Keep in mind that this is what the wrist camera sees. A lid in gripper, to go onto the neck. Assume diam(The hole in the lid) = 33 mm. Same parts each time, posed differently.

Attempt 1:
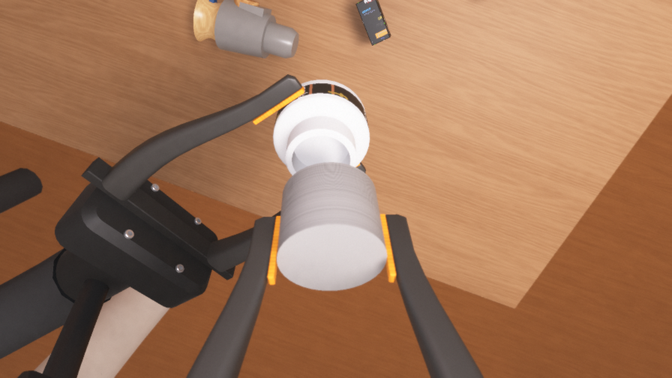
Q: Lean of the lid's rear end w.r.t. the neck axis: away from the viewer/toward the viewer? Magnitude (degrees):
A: 4° away
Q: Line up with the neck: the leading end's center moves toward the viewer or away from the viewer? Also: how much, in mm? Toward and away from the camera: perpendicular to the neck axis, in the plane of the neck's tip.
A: 2.6 mm toward
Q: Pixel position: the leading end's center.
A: (329,197)

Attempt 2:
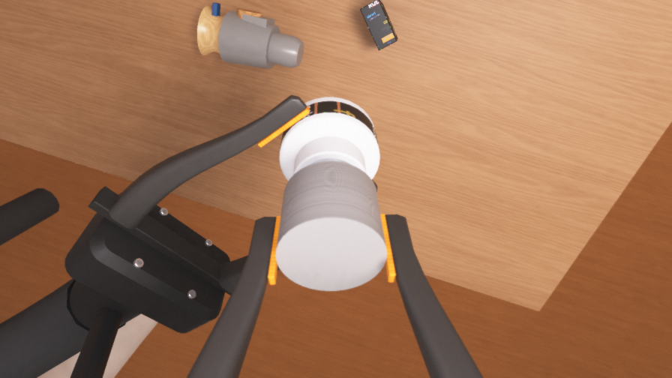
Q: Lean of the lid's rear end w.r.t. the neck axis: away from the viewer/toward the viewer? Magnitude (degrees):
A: 0°
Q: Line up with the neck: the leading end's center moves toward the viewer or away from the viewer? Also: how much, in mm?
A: 0.0 mm
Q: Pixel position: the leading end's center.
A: (330,198)

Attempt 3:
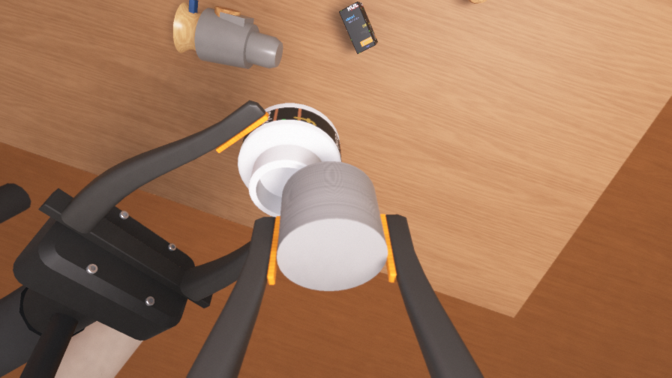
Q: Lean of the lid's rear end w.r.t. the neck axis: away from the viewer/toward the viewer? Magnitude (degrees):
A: 0°
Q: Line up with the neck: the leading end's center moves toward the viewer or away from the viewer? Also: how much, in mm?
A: 1.5 mm away
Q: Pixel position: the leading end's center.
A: (328,198)

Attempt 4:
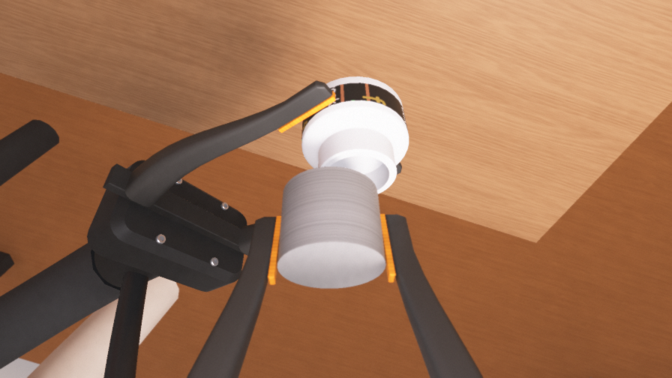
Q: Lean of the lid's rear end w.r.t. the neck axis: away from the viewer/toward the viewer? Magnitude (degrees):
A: 0°
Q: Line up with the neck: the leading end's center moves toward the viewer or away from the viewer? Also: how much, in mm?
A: 2.0 mm toward
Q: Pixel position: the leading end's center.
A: (330,196)

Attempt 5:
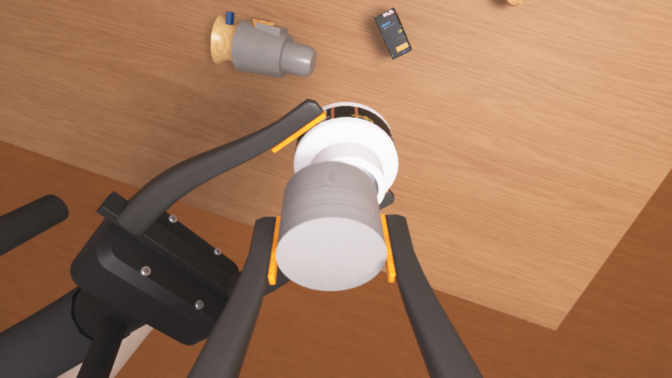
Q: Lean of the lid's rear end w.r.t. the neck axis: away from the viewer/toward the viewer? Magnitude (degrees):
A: 2° away
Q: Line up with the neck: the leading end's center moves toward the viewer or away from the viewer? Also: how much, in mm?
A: 1.9 mm toward
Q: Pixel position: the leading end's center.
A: (330,198)

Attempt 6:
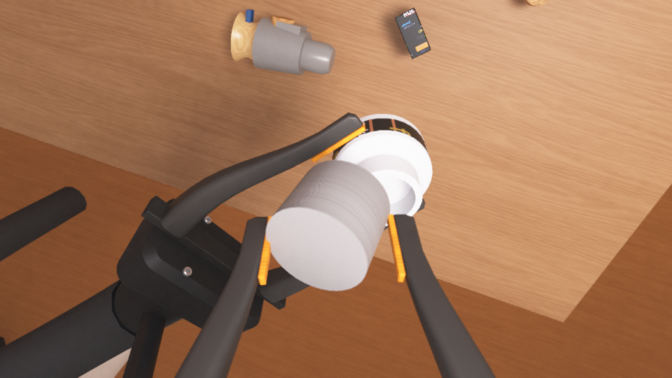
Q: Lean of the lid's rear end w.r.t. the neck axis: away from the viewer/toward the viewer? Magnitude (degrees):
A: 5° toward
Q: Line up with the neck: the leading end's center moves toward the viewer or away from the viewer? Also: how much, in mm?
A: 8.2 mm away
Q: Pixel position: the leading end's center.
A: (344,200)

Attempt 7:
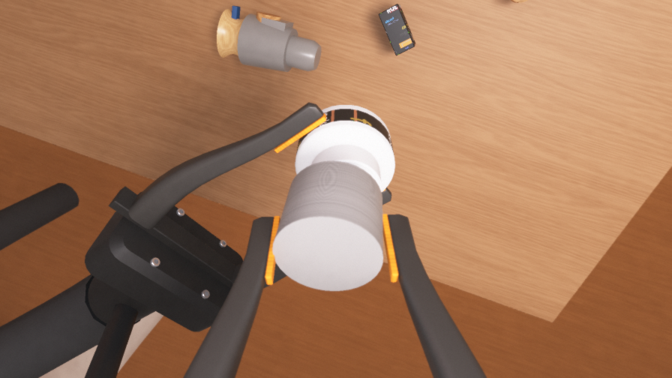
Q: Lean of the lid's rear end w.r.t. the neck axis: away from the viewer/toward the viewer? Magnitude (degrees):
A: 0°
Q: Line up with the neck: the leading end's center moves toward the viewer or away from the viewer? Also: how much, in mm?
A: 3.2 mm away
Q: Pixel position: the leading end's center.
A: (335,198)

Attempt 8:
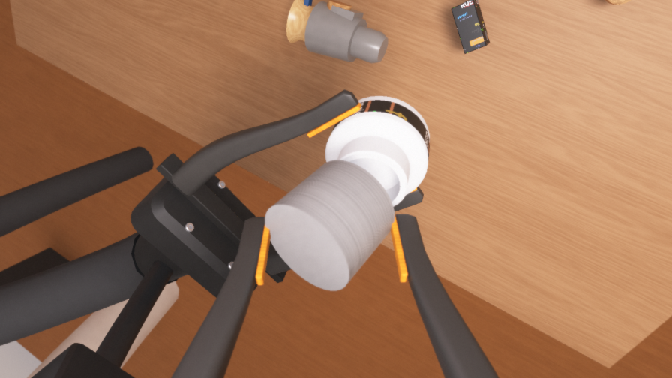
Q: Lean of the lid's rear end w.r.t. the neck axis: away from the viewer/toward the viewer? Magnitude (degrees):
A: 5° away
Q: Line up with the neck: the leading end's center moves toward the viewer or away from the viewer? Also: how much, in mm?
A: 2.3 mm toward
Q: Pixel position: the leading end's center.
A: (353,200)
